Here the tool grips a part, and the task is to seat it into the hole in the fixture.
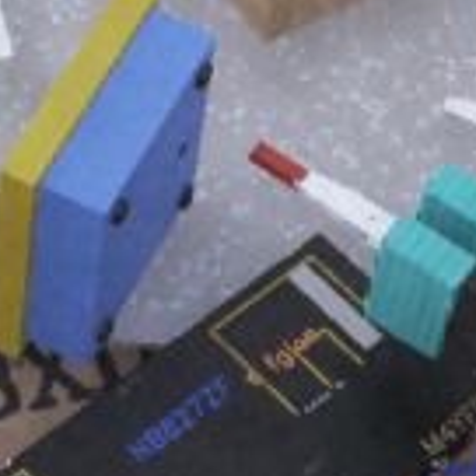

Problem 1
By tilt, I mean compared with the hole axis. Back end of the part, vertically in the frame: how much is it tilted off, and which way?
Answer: 8°, down

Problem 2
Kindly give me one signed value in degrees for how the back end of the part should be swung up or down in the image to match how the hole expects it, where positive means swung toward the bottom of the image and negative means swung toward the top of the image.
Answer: -8°

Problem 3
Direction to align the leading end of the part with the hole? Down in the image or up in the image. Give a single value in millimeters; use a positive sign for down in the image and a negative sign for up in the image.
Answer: 5.6

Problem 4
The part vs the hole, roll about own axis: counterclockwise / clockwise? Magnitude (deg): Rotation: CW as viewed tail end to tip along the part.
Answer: Unclear from this view: probably between 26 degrees clockwise and 46 degrees counterclockwise. A closer look or another angle would help.

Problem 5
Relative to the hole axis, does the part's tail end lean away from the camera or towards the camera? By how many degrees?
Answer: Unclear from this view: probably between 20 degrees towards and 8 degrees away. I'd look again from closer, or from another side.
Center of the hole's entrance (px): (182, 150)
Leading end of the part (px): (254, 149)
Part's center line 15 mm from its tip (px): (324, 193)
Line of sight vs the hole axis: 79 degrees
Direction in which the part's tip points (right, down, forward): [-0.77, -0.47, 0.43]
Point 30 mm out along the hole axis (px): (333, 219)
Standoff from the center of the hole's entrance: 12.0 mm
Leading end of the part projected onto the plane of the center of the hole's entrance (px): (195, 122)
